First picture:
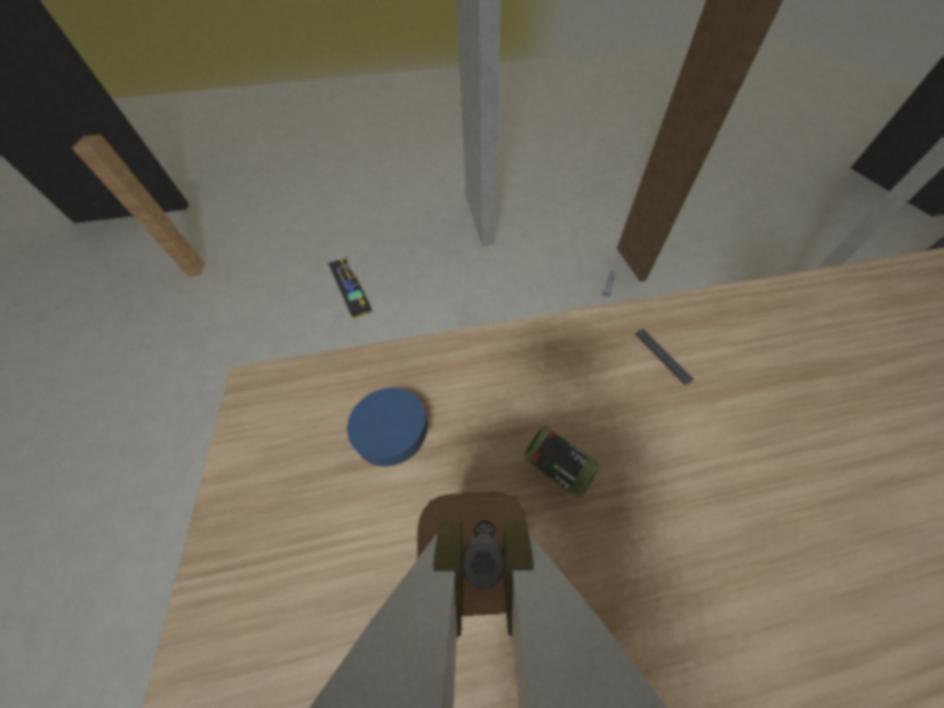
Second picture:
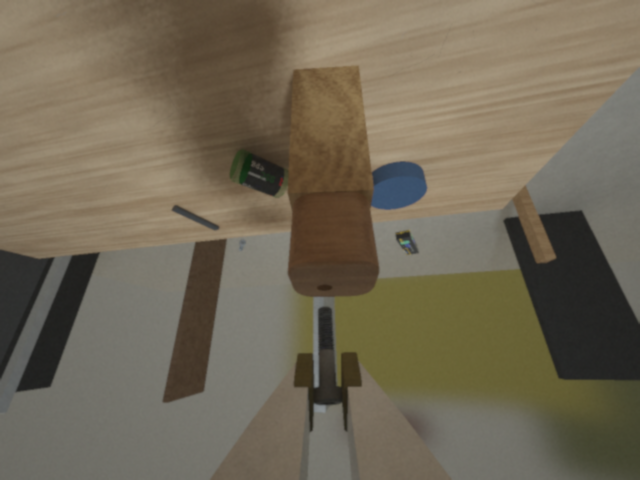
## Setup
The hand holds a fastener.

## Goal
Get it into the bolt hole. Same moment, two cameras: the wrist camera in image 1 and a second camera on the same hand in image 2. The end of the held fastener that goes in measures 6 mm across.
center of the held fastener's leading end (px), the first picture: (485, 533)
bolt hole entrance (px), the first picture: (484, 532)
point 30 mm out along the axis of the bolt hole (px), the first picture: (485, 536)
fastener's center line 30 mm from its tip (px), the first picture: (483, 562)
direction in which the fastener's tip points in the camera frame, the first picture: [0.03, 0.29, 0.96]
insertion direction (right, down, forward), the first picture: [0.01, 0.43, 0.90]
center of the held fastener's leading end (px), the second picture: (324, 309)
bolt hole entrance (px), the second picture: (324, 287)
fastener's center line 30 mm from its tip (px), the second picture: (328, 398)
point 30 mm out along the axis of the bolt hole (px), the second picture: (325, 367)
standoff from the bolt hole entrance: 9 mm
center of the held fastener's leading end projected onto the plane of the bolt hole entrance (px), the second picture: (324, 287)
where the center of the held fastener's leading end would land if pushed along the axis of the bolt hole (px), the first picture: (484, 532)

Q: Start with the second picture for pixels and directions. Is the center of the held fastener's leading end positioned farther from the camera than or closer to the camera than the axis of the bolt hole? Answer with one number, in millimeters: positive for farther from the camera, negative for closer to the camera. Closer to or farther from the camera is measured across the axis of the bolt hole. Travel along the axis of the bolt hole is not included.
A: 0

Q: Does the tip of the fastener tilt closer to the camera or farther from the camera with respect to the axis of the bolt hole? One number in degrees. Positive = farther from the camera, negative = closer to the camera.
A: 9

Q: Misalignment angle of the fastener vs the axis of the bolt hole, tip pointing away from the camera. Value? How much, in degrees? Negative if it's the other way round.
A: 9
